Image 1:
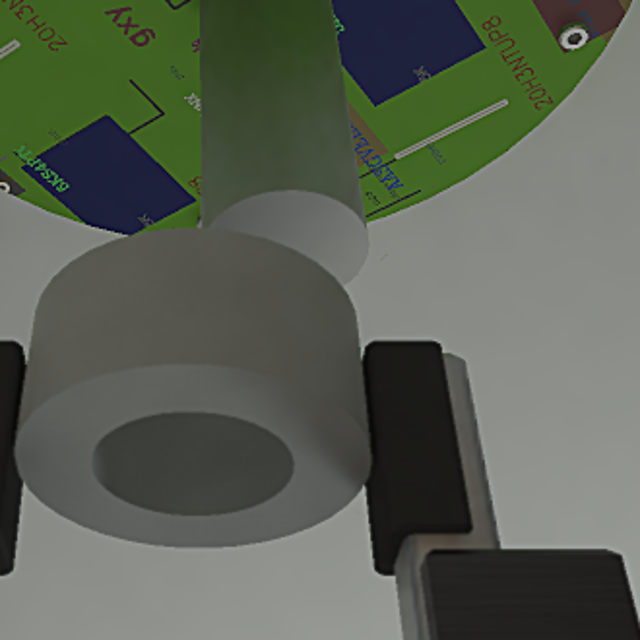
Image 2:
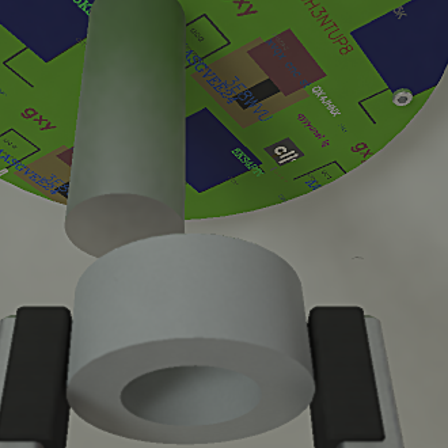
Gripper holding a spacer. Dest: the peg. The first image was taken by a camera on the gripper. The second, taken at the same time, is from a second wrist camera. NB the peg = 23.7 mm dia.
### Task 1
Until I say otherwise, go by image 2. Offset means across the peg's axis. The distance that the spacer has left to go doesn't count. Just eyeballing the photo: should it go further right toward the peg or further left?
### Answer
It should go further left.
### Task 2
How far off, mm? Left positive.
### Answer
-12.7 mm
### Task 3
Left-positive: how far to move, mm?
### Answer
12.7 mm
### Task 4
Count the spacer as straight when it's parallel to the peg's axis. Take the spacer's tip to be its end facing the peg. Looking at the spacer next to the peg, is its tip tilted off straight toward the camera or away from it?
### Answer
Its tip is tilted off away from the camera.
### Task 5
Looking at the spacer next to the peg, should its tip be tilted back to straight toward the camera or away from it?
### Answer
Its tip should be tilted back toward the camera.
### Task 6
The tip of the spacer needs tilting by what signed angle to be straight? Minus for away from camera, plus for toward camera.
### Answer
+2°
